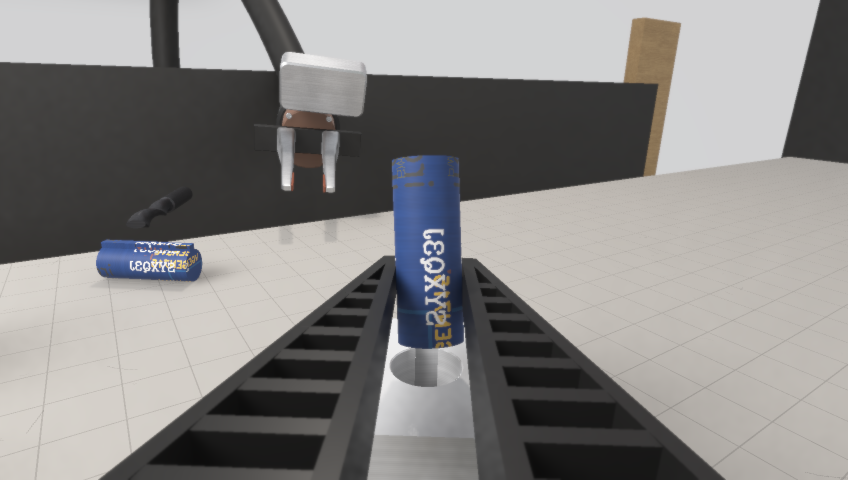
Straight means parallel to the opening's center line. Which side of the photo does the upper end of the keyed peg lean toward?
The left.

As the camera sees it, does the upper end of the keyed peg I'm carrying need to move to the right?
Yes

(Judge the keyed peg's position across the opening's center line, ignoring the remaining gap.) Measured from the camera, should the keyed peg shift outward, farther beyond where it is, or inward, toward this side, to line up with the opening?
Outward

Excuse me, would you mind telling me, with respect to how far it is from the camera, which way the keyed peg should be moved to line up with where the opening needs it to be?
Farther from the camera

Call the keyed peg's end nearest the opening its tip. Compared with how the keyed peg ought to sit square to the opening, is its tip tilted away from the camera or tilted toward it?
Toward it

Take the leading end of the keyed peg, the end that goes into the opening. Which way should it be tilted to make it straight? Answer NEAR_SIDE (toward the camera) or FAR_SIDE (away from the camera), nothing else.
FAR_SIDE

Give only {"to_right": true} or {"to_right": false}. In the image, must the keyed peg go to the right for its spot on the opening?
{"to_right": false}

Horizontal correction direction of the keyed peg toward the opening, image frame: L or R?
L
